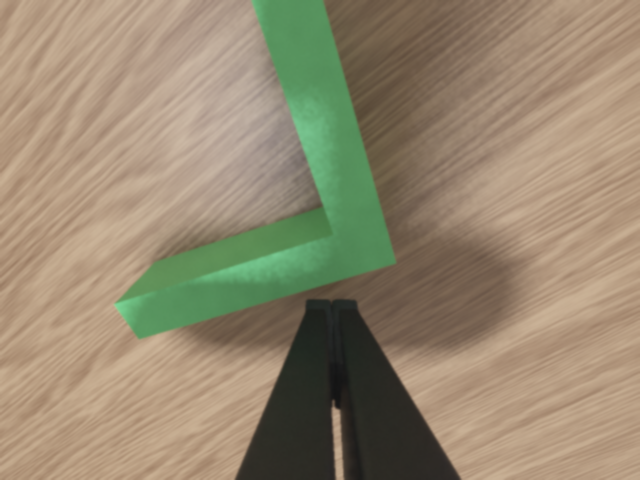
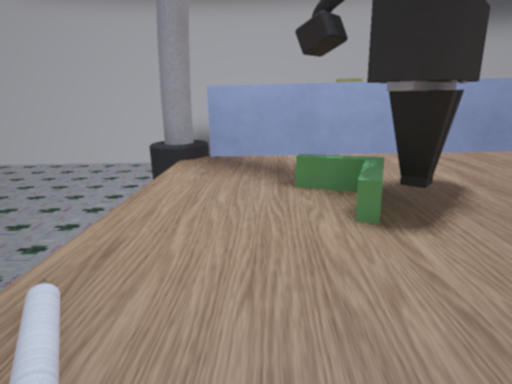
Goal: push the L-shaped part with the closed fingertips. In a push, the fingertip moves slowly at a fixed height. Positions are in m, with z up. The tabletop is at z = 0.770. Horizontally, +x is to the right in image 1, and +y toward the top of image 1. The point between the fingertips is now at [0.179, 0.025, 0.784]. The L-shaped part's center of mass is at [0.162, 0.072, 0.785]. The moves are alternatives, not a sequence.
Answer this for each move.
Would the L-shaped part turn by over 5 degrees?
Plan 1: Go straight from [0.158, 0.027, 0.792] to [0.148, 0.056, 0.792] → Yes
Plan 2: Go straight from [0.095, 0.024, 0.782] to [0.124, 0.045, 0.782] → No
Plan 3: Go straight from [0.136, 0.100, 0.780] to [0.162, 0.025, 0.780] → Yes
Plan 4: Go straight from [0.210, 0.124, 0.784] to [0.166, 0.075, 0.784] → No
